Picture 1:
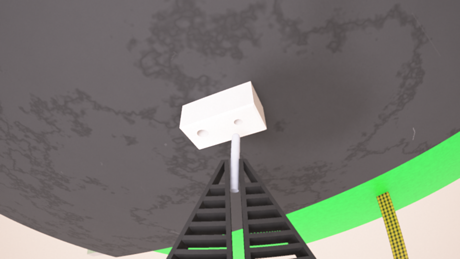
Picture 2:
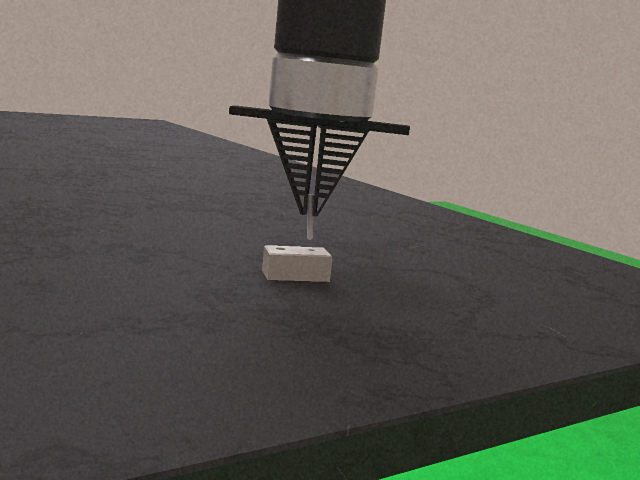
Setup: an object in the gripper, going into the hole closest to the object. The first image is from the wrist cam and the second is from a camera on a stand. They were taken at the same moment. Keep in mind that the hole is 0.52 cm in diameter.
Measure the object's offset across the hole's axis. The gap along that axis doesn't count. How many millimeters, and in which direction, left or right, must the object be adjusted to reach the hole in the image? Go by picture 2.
2 mm, right
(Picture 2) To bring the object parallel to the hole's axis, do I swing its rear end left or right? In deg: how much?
Right, 5°
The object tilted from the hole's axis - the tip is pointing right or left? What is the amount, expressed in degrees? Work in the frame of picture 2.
Right, 5°
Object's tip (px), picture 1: (236, 134)
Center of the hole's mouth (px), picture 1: (238, 122)
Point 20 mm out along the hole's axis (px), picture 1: (240, 150)
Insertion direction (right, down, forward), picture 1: [-0.04, -0.76, 0.64]
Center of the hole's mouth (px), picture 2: (311, 250)
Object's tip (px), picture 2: (309, 239)
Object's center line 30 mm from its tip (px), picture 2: (310, 199)
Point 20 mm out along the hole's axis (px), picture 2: (313, 223)
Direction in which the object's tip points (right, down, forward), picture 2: [-0.02, 0.97, 0.26]
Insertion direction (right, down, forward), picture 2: [-0.11, 0.97, 0.23]
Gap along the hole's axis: 8 mm
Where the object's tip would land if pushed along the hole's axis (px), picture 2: (308, 250)
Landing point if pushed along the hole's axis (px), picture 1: (235, 123)
